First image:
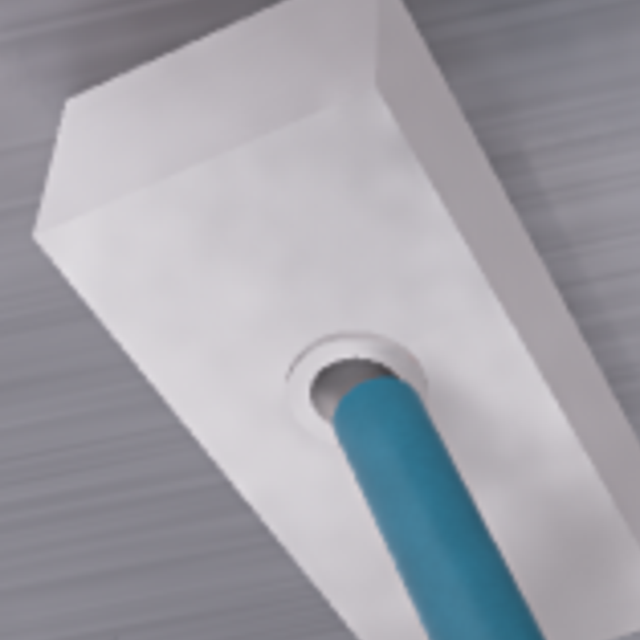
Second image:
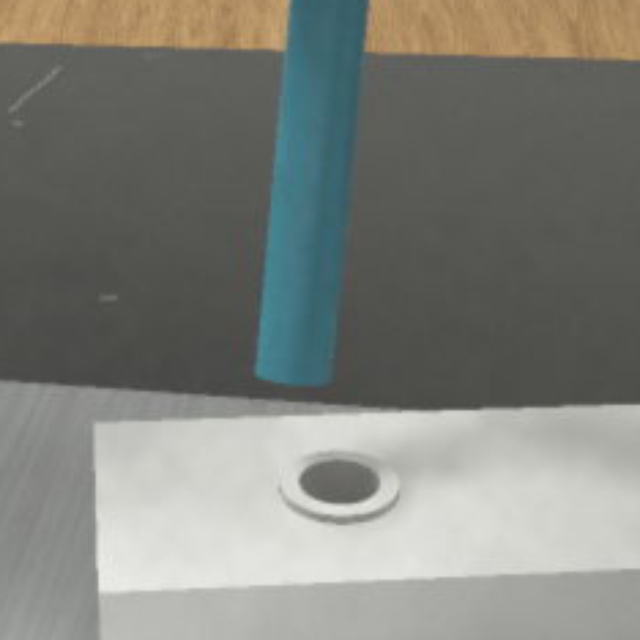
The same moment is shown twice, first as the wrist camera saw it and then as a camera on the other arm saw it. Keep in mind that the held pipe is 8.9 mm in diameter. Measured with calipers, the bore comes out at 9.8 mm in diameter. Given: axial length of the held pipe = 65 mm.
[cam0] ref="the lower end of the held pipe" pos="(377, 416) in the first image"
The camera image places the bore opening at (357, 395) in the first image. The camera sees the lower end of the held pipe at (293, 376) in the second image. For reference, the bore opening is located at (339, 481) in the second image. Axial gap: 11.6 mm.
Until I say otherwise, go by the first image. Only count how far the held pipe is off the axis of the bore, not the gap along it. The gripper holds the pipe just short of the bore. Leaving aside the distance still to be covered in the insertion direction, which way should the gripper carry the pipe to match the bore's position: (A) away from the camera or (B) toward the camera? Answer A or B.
A
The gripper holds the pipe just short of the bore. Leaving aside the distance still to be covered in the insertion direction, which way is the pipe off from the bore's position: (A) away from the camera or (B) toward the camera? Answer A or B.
B
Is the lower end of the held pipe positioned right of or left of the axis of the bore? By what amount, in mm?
right, 2 mm
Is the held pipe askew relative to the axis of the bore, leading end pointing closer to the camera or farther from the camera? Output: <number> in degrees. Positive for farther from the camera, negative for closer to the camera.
+3
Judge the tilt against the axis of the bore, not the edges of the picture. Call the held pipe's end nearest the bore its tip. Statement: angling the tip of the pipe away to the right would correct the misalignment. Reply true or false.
true
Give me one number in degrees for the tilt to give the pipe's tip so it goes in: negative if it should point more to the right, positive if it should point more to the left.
-17°
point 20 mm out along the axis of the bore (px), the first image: (353, 532)
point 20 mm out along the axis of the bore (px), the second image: (346, 333)
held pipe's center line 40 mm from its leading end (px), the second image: (327, 26)
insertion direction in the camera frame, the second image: [-0.03, 0.83, 0.55]
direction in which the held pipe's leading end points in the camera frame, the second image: [-0.10, 0.95, 0.28]
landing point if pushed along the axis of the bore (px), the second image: (291, 459)
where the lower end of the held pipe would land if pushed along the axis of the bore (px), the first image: (379, 340)
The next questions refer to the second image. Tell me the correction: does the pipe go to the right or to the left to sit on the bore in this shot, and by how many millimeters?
To the right, 6 millimeters
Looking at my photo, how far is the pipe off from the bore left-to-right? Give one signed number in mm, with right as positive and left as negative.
-6 mm
